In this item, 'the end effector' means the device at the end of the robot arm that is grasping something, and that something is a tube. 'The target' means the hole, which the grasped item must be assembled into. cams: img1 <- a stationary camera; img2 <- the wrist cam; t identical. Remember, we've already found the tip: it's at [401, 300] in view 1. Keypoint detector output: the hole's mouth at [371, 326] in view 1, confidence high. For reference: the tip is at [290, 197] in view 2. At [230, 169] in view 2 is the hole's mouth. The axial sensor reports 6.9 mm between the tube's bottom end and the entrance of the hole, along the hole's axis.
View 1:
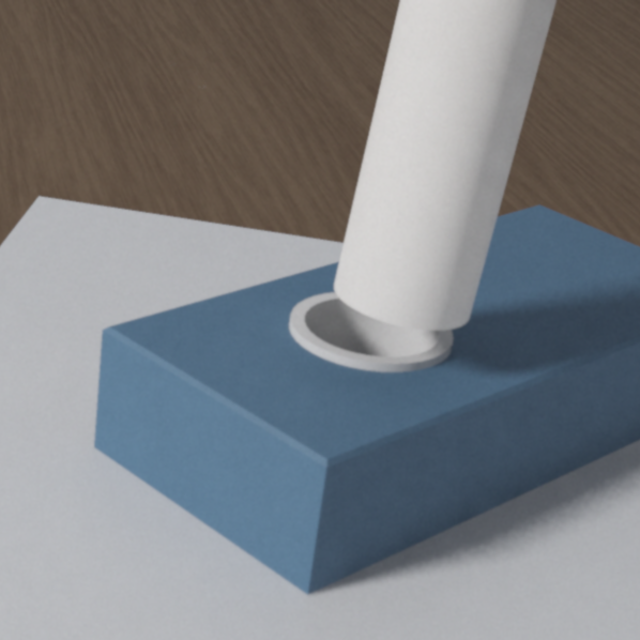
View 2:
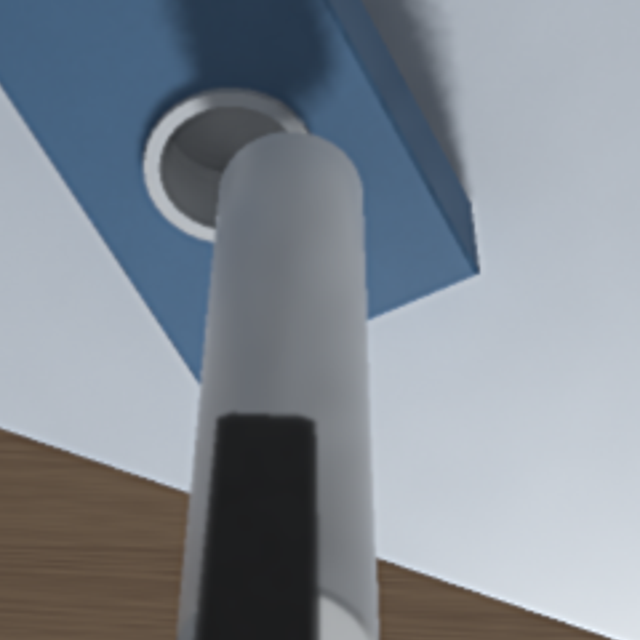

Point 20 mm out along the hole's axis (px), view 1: [395, 176]
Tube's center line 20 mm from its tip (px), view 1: [442, 141]
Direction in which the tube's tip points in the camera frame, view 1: [-0.19, 0.89, 0.42]
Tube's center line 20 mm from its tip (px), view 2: [288, 279]
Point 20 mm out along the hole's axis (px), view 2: [226, 261]
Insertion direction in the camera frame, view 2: [0.02, -0.59, 0.80]
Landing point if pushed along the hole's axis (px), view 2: [290, 167]
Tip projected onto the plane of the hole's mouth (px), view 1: [393, 351]
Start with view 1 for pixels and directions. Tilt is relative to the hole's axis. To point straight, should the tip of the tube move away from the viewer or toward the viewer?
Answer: away
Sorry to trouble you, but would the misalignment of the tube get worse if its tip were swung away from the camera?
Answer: No
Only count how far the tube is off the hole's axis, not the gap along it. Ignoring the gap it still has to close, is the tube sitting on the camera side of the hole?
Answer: Yes
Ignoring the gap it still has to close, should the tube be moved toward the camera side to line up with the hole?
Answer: No
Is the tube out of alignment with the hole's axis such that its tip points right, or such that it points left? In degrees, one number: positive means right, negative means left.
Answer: -5
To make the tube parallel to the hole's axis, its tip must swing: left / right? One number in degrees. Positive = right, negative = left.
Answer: 5
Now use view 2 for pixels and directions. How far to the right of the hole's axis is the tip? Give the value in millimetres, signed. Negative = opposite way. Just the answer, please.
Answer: 7.1
